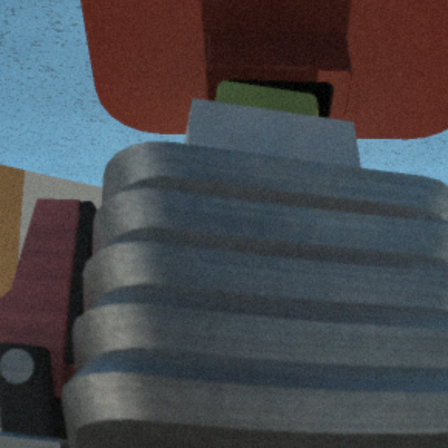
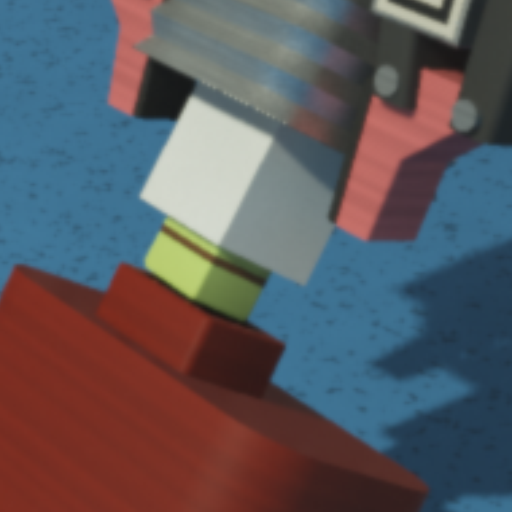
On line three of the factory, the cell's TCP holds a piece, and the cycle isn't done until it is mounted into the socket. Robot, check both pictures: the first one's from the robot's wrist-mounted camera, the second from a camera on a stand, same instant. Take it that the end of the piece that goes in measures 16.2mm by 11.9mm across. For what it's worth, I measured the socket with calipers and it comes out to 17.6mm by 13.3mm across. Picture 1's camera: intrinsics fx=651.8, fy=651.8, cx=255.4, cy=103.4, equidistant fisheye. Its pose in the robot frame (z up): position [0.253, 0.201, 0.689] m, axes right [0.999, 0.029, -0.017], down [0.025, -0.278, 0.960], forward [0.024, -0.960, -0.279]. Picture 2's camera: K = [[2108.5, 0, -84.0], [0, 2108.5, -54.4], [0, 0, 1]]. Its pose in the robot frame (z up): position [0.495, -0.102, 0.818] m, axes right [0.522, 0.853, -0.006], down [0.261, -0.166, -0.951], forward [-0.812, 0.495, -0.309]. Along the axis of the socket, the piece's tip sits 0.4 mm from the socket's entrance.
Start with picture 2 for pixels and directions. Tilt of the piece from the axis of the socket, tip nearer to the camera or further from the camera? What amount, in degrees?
nearer, 1.7 degrees
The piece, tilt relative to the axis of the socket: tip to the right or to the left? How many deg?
left, 1.7 degrees
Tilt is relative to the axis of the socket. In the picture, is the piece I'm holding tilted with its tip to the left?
Yes
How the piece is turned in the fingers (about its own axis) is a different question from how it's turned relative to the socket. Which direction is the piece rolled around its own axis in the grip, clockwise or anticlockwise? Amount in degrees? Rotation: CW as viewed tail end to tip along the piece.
clockwise, 11.3 degrees
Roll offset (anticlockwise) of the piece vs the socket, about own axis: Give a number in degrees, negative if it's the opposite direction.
-9.4
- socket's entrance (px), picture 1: (276, 111)
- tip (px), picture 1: (261, 112)
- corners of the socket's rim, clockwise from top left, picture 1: (224, 80), (333, 83), (324, 139), (224, 137)
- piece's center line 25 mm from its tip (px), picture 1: (262, 231)
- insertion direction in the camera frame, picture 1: [0.00, -0.69, 0.72]
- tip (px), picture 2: (193, 293)
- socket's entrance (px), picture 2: (202, 302)
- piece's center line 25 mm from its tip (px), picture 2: (264, 155)
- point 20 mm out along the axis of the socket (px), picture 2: (256, 189)
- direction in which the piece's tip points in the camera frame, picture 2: [-0.45, 0.89, 0.00]
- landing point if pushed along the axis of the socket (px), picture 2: (192, 295)
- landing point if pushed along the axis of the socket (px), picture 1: (261, 111)
